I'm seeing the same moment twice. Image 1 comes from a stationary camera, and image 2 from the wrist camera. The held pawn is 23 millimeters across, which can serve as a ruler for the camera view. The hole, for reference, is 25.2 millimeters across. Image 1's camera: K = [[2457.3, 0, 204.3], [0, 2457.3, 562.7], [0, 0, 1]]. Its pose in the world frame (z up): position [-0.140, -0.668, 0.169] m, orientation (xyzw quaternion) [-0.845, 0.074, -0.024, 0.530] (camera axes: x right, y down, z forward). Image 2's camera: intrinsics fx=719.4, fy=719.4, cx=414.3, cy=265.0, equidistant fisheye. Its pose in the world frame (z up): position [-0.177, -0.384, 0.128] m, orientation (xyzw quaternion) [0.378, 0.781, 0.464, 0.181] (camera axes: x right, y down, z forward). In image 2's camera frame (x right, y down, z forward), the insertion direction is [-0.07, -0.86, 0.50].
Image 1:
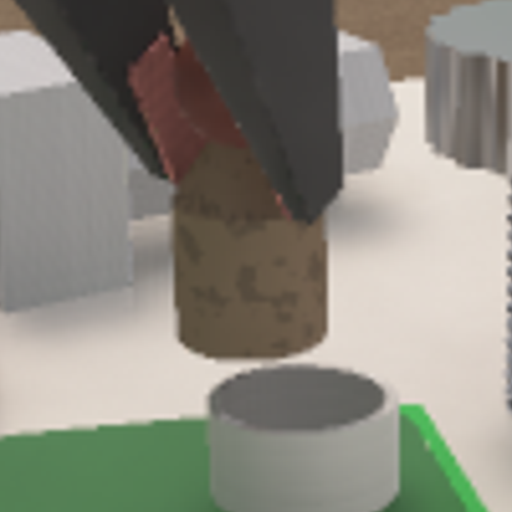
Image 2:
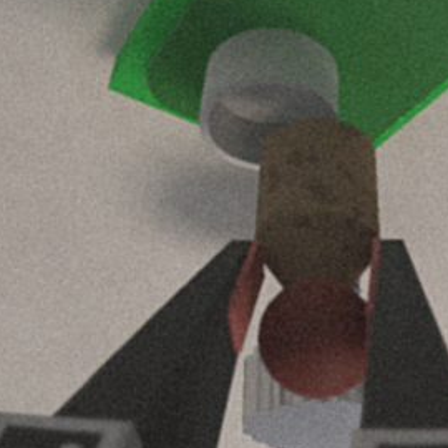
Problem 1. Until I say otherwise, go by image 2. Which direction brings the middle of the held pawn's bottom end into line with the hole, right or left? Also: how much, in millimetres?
Left, 10 mm
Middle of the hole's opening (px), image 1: (302, 397)
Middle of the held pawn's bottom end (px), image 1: (252, 335)
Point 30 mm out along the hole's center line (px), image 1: (298, 205)
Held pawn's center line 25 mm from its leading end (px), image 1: (247, 176)
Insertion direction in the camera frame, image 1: [0.04, 0.90, 0.44]
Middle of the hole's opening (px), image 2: (267, 127)
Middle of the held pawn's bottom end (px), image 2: (318, 155)
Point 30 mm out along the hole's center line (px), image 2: (260, 252)
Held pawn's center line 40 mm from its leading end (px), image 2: (317, 339)
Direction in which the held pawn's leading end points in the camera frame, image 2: [-0.07, -0.86, 0.50]
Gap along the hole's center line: 7 mm
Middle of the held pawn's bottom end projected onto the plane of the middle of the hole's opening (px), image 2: (318, 127)
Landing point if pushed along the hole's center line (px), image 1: (253, 380)
